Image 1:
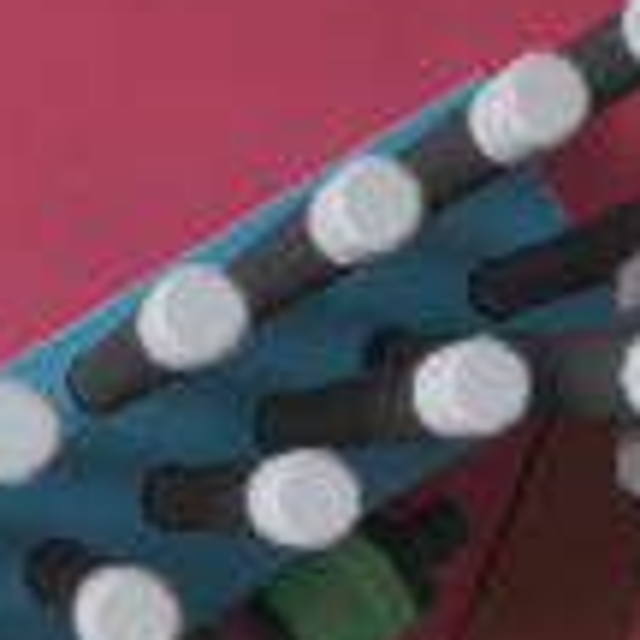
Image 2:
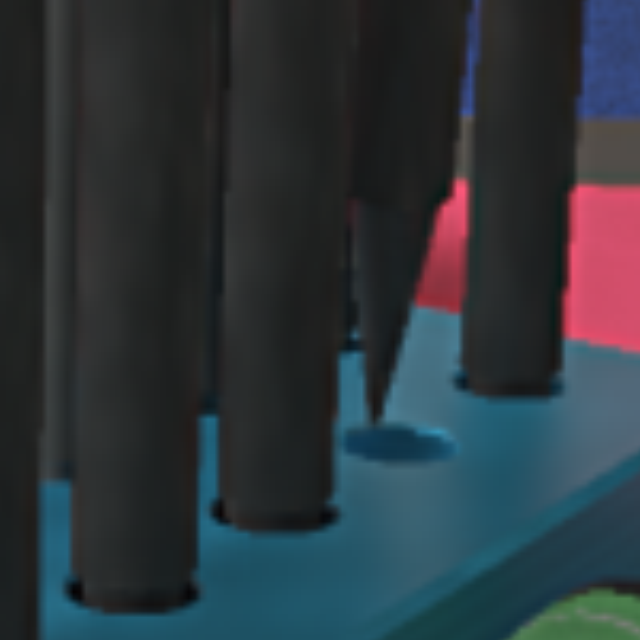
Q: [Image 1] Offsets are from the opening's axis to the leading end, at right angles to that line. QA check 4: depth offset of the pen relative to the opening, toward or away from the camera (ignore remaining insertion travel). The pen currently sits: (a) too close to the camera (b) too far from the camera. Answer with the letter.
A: a

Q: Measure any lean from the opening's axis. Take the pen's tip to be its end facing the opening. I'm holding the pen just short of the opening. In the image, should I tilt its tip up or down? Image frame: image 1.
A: Down
